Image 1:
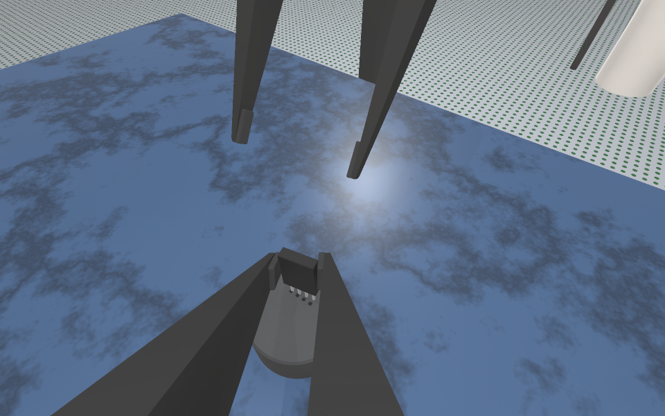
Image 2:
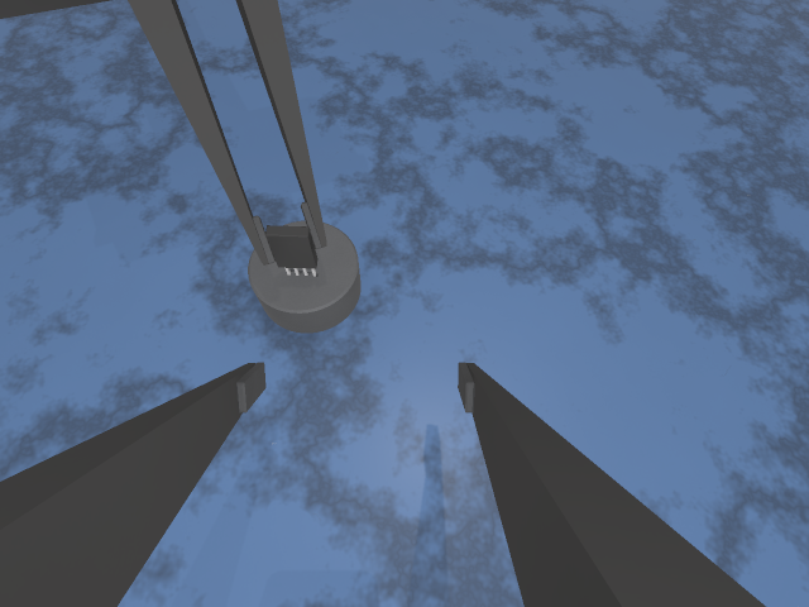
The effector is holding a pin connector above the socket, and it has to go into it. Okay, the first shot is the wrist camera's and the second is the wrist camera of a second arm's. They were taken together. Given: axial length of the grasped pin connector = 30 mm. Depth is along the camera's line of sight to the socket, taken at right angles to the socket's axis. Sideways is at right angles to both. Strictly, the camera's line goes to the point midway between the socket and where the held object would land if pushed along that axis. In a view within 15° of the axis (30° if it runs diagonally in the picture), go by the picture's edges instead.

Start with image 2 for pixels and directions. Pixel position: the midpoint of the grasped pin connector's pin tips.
(302, 274)
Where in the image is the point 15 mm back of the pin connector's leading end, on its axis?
(295, 254)
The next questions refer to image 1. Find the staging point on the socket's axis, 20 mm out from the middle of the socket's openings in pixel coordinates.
(296, 274)
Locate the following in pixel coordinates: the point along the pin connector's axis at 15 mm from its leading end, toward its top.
(300, 277)
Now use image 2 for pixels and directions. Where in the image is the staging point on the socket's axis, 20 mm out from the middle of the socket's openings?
(295, 244)
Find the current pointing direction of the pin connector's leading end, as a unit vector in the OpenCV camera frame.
[-0.04, 0.46, 0.89]
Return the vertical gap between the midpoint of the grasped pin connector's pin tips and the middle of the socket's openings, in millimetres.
0
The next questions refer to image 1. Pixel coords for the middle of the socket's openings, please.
(300, 297)
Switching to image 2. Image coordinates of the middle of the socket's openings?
(304, 272)
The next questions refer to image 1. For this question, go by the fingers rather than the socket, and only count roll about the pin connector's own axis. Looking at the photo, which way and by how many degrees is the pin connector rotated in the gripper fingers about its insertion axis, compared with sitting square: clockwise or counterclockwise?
clockwise, 23°
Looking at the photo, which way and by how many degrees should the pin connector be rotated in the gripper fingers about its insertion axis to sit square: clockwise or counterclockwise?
counterclockwise, 23°
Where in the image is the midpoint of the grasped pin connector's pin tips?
(303, 294)
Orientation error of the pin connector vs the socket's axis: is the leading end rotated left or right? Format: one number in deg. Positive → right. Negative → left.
0
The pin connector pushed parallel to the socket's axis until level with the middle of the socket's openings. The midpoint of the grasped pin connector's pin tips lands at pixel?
(303, 295)
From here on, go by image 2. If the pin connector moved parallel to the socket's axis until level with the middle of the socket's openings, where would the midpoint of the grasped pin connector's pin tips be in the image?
(302, 275)
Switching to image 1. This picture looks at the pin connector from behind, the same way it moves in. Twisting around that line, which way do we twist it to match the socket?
Clockwise.
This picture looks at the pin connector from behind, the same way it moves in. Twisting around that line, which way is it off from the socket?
Counterclockwise.
